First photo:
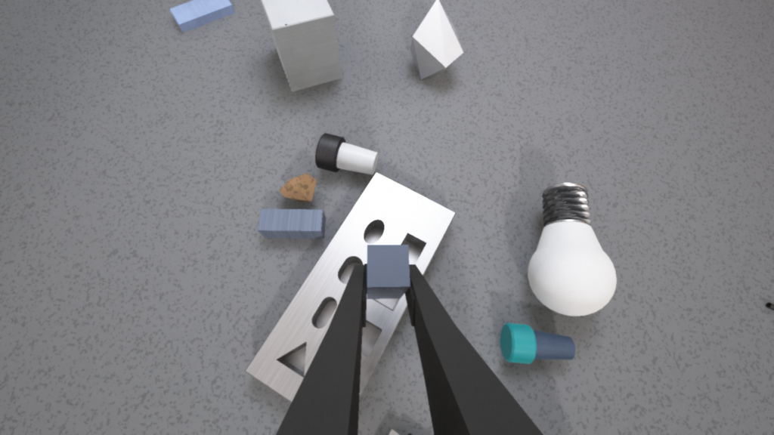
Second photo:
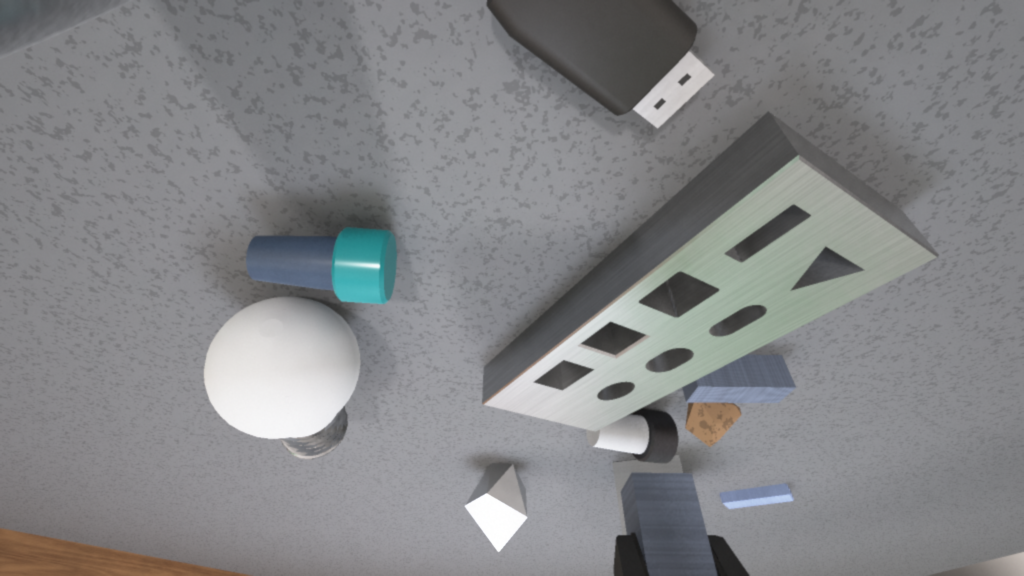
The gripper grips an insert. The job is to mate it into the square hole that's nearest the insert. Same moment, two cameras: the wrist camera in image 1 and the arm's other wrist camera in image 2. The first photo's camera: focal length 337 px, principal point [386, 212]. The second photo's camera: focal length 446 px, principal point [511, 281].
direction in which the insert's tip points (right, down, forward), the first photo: [-0.05, 0.34, 0.94]
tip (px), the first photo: [383, 282]
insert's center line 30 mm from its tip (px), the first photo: [386, 269]
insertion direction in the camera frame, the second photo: [0.00, -0.77, 0.63]
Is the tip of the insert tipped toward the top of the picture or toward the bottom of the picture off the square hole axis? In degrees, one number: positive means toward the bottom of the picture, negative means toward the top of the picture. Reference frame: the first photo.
-3
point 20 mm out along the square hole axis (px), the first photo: [388, 284]
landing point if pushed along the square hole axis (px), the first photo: [381, 297]
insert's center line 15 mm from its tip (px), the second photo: [667, 551]
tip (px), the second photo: [654, 482]
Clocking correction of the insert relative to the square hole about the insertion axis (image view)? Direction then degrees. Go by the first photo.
CW 31 deg
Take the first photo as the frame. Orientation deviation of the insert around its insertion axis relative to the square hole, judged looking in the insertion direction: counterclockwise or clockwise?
counterclockwise
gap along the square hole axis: 43.3 mm
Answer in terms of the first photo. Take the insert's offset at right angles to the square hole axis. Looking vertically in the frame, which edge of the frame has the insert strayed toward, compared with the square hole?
The bottom edge
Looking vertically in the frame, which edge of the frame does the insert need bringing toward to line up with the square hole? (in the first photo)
The top edge
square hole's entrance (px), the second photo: [613, 341]
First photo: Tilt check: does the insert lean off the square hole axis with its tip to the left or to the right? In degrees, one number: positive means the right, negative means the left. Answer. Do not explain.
-1
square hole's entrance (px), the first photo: [387, 291]
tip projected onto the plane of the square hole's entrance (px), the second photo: [625, 335]
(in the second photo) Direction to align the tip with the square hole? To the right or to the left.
left
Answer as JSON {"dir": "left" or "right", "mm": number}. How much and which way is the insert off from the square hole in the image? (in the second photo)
{"dir": "right", "mm": 4.1}
